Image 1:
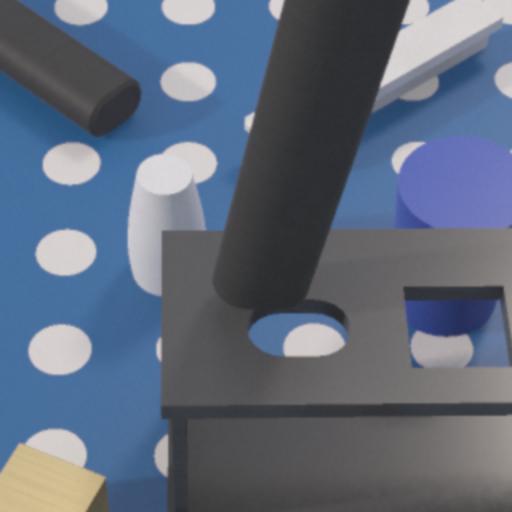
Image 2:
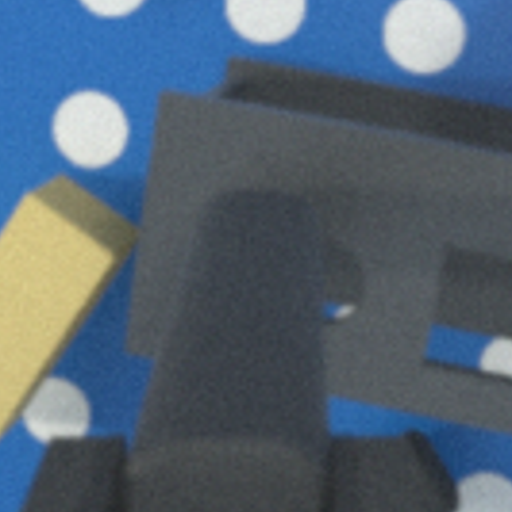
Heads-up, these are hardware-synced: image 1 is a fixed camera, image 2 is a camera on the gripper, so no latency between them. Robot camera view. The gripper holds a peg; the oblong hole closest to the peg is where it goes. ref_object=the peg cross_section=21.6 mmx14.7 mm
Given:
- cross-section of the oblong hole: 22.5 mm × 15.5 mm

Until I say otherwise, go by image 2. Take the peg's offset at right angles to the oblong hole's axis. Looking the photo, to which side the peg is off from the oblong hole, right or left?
Left
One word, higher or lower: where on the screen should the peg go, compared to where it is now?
lower
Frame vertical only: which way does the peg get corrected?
Toward the bottom
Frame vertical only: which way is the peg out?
Toward the top
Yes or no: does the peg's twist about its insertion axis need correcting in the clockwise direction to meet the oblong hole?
Yes
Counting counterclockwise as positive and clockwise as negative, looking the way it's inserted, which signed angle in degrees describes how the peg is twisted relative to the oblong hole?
9°
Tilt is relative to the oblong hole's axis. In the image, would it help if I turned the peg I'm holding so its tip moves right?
Yes
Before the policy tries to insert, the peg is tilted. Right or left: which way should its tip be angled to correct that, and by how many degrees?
Right, 10 degrees
